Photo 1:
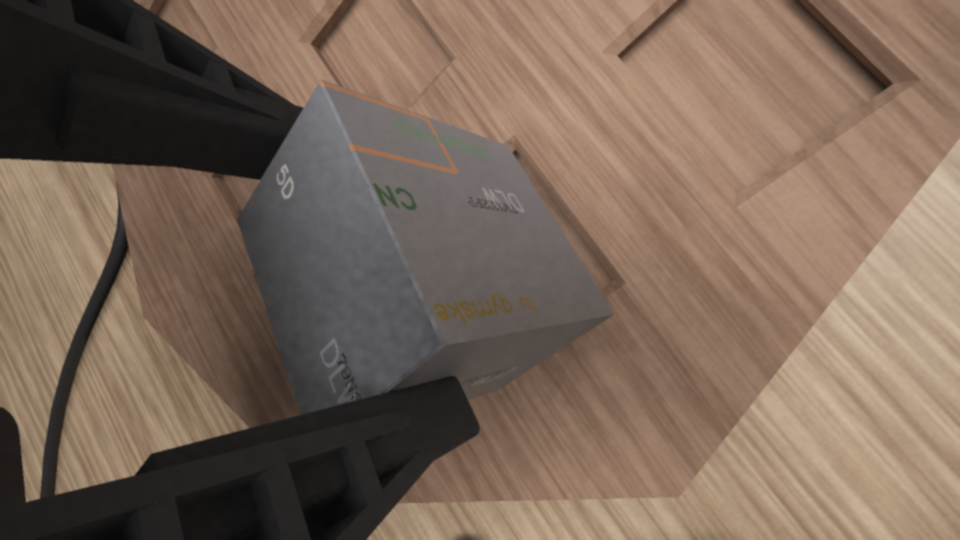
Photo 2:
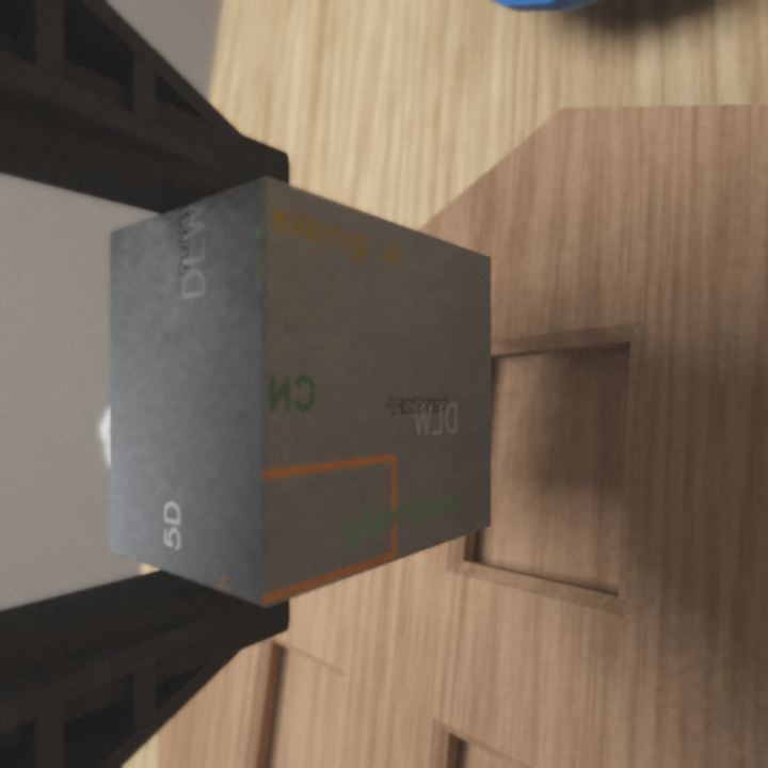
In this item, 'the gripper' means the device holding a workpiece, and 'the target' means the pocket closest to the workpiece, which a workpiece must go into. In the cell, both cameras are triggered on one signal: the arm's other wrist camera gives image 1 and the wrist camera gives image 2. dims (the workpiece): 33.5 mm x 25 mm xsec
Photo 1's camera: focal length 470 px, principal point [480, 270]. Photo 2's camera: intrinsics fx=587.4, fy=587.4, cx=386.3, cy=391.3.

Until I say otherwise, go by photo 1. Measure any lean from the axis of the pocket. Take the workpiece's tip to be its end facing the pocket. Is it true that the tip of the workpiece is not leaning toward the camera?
No
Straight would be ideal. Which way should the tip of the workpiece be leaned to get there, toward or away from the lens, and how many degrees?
Away from the lens, 13°
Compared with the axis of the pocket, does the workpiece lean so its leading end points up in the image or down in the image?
Down
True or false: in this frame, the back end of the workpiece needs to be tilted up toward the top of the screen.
False
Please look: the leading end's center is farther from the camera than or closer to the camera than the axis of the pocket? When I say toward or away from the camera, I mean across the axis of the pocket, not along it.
Closer
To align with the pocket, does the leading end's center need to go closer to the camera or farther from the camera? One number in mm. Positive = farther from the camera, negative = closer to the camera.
+7.6
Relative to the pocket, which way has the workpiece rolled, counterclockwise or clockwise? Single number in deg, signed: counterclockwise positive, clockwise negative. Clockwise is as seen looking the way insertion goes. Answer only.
-1
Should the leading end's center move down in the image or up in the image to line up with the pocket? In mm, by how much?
3.2 mm up
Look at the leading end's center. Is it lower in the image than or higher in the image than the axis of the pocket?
Lower
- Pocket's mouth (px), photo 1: [512, 251]
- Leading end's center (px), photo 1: [504, 268]
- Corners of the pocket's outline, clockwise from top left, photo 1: [427, 225], [512, 147], [612, 280], [511, 351]
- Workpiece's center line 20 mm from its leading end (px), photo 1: [420, 267]
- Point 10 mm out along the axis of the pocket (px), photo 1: [493, 251]
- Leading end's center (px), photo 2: [411, 391]
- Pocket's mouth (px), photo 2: [532, 458]
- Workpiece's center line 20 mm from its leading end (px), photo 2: [305, 391]
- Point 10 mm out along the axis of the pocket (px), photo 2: [493, 451]
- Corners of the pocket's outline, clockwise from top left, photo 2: [473, 353], [624, 337], [611, 597], [455, 561]
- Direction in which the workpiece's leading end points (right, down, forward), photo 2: [0.63, 0.00, 0.78]
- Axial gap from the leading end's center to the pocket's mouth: 23.1 mm
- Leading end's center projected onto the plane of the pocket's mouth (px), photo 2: [510, 416]
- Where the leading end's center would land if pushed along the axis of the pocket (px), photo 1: [546, 262]
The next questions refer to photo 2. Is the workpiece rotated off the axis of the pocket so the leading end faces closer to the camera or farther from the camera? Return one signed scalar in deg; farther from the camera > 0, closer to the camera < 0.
+10
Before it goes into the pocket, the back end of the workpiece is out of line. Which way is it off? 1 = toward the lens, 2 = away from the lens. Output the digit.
1
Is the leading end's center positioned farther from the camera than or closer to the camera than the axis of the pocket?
Farther
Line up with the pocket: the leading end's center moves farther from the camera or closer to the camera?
Closer
